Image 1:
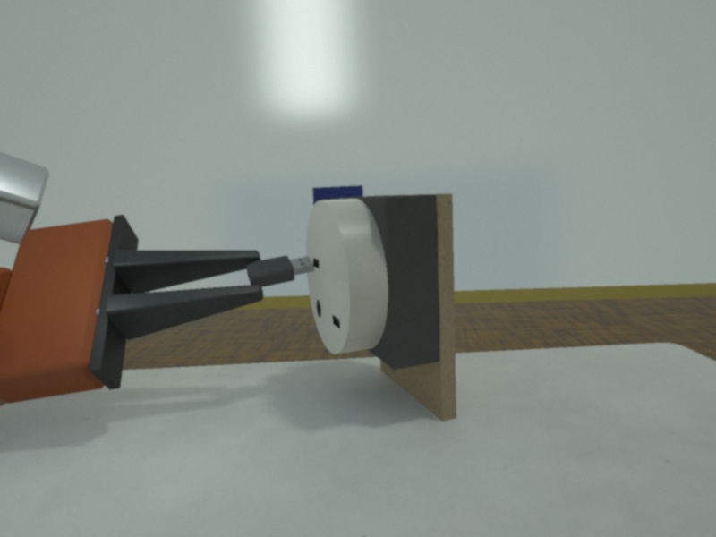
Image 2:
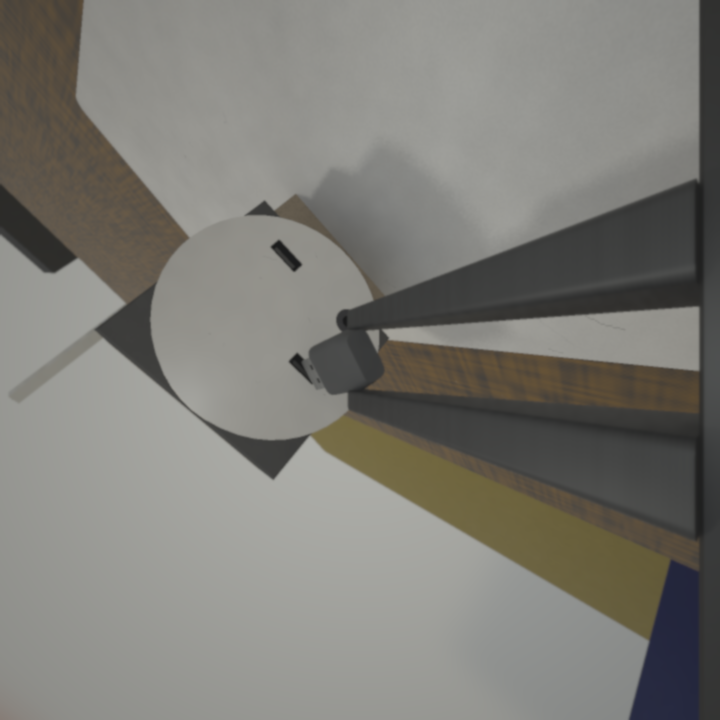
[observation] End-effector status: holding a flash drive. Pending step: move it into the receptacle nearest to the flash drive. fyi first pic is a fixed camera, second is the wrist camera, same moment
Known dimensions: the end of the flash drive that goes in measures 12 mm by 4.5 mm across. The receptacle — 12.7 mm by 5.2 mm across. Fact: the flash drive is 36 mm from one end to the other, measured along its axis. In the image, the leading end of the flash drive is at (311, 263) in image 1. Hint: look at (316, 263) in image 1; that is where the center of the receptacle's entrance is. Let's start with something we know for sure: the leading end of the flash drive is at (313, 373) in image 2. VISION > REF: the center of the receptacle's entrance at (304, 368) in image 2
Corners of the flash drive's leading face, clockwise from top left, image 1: (308, 255), (313, 264), (314, 271), (308, 262)
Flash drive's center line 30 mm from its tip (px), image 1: (259, 273)
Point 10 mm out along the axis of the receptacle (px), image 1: (299, 264)
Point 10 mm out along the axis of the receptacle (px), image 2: (313, 365)
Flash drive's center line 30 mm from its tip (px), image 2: (355, 359)
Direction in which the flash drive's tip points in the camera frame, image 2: [-0.53, 0.17, 0.83]
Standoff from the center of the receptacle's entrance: 0.2 cm
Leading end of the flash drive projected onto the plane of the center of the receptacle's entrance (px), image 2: (311, 373)
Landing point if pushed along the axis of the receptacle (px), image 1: (314, 263)

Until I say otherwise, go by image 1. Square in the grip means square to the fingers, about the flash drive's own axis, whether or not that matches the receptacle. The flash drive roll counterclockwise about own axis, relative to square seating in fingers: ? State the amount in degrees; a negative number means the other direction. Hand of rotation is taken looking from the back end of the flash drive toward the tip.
26

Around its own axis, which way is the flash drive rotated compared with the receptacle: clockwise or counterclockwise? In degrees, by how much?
Clockwise, 19°

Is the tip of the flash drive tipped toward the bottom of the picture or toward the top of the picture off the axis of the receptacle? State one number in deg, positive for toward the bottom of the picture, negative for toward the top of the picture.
-6

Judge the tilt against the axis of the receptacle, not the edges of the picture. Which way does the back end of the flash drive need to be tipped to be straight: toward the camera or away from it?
The back end needs to be tipped toward the camera.

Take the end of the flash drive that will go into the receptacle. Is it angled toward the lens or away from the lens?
Toward the lens

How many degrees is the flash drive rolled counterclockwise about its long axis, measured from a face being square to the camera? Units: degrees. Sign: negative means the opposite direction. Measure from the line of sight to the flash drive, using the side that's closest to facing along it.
-28

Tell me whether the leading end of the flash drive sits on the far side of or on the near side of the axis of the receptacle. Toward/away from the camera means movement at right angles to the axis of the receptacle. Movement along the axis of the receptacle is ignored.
Far side

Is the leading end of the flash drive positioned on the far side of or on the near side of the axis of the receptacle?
Far side
